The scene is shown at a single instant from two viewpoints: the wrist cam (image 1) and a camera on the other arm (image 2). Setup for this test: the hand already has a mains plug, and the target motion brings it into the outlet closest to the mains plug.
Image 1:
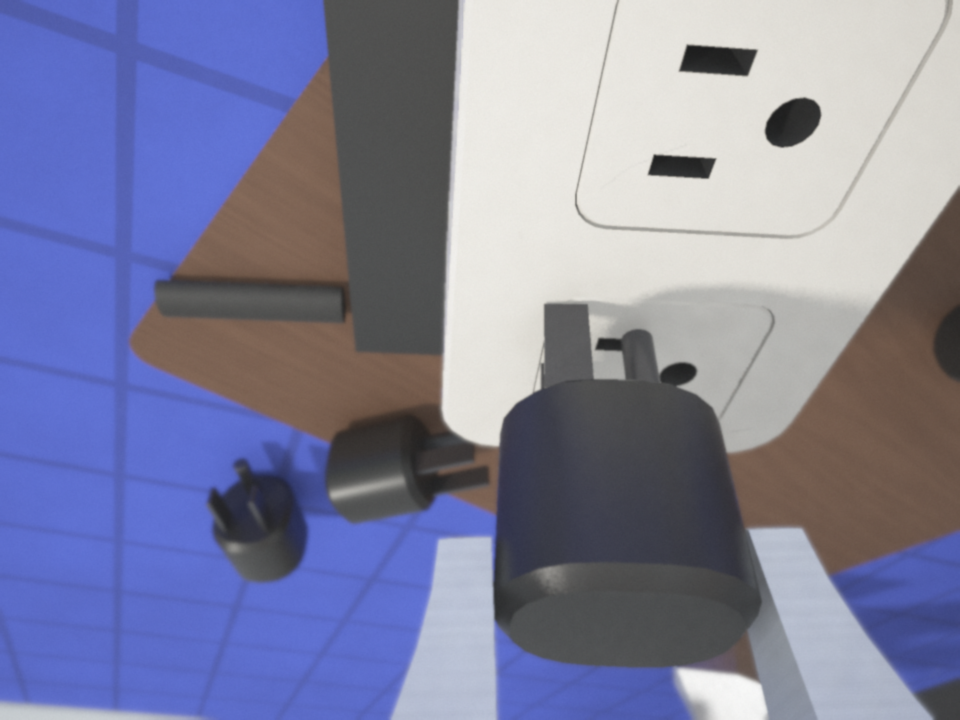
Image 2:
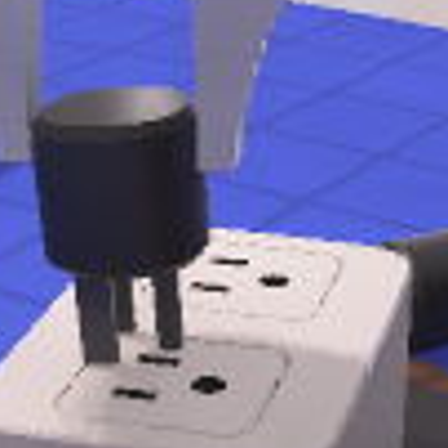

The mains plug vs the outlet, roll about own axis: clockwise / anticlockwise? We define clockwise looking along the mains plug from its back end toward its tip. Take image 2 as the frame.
anticlockwise
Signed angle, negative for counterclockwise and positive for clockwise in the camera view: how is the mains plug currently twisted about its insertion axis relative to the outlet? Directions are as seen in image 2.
-6°
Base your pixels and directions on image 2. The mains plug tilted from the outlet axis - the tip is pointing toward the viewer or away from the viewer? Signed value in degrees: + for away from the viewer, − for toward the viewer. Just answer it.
-1
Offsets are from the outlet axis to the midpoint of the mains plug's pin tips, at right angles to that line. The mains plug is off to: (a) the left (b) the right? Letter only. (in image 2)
a
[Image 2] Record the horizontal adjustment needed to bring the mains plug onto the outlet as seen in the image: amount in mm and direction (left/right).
6.1 mm right
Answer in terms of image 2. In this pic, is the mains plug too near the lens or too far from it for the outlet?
Too far
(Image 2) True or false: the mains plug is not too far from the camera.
False
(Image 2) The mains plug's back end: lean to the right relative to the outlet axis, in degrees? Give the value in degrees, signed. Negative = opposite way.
-4
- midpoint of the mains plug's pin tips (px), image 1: (596, 337)
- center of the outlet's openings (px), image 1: (642, 373)
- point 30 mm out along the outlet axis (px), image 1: (683, 544)
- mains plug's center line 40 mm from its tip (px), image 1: (620, 595)
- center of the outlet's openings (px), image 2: (175, 380)
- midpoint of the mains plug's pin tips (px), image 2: (139, 347)
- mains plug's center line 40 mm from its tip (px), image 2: (116, 129)
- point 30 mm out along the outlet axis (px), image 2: (172, 215)
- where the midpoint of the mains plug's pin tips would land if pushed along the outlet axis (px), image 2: (139, 351)
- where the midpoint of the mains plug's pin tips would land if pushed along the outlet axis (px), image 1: (596, 333)
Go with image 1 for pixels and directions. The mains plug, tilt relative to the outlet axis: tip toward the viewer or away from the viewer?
away
